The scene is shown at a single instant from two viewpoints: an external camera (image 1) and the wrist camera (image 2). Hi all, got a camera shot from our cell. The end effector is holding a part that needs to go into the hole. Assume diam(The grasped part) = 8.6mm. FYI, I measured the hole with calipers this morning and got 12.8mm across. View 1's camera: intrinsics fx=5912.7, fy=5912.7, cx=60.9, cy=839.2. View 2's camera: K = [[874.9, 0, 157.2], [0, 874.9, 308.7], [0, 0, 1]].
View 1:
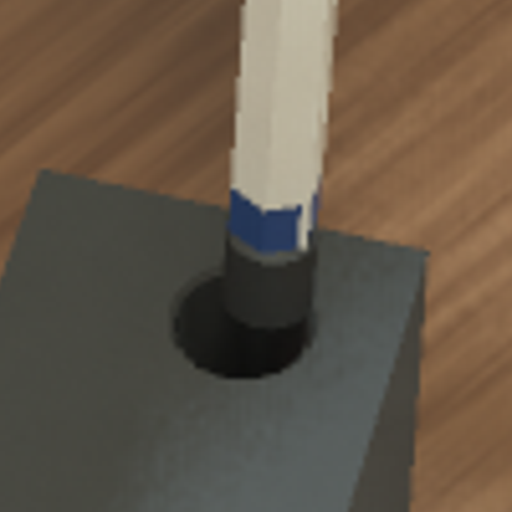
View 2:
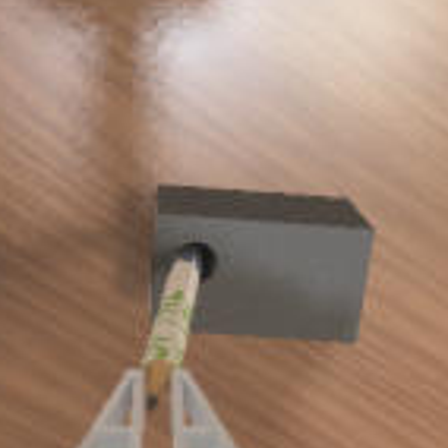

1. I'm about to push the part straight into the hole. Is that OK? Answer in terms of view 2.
Not yet. Tilt the part's back end 6 degrees right, pivoting on its leading end. Move the part 0.002 m right and 0.002 m farther from the camera. Then push it straight in.
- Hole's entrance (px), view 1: (242, 321)
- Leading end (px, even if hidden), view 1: (267, 303)
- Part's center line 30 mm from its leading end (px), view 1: (285, 69)
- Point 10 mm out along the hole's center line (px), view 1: (244, 254)
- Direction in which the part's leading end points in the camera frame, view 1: [-0.03, 0.63, 0.78]
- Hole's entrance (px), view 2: (195, 263)
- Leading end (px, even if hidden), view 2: (188, 257)
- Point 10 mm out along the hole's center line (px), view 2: (197, 273)
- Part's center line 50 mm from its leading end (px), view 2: (174, 312)
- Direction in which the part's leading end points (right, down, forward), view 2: [0.10, -0.34, 0.94]
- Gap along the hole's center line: 0.000 m
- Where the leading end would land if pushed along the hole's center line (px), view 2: (188, 257)
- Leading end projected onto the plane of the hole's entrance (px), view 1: (266, 306)

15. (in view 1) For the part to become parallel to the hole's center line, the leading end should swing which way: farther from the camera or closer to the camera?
Farther

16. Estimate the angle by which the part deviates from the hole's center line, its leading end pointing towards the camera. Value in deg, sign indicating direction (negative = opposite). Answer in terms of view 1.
6
